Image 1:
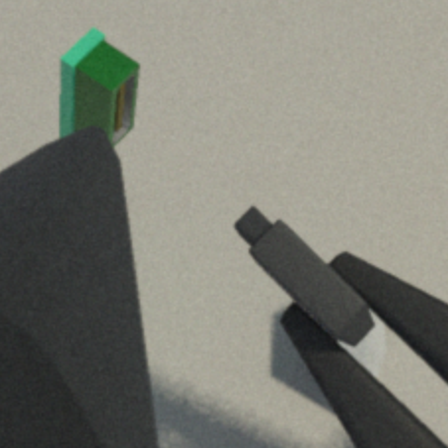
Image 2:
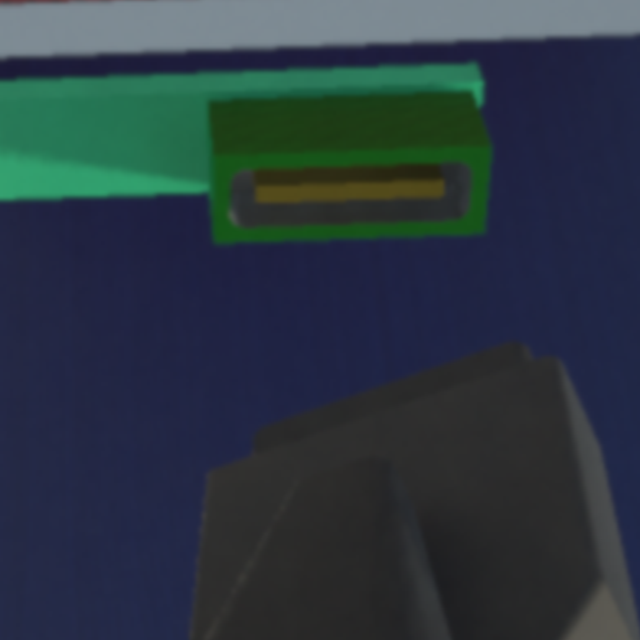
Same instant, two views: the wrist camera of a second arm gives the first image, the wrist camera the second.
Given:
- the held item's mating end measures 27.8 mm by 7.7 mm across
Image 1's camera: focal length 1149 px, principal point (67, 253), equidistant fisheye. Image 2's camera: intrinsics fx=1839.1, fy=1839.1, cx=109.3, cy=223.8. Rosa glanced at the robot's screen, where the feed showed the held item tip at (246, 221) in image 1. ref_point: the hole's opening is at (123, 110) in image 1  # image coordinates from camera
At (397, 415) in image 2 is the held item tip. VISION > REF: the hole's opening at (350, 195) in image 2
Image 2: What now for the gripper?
Tilt the held item's rear end 5° to the right and 8° away from the viewer, pivoting on its tip. Roll it 25° clockwise, as seen from its rear end. Shift the held item 6.1 mm away from the viewer. Then guide it straight in.
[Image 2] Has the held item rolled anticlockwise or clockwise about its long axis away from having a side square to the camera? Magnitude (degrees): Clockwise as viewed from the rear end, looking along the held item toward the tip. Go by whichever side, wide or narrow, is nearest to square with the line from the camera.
20° anticlockwise
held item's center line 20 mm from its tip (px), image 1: (298, 272)
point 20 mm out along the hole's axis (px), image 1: (179, 148)
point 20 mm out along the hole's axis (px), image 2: (371, 295)
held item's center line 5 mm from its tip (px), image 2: (399, 445)
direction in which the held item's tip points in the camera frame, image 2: [0.11, -0.46, 0.88]
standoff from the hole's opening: 47.6 mm
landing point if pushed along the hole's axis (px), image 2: (342, 152)
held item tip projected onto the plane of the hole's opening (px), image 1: (110, 126)
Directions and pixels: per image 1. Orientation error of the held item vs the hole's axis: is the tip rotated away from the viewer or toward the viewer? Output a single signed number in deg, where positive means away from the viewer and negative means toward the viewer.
-2
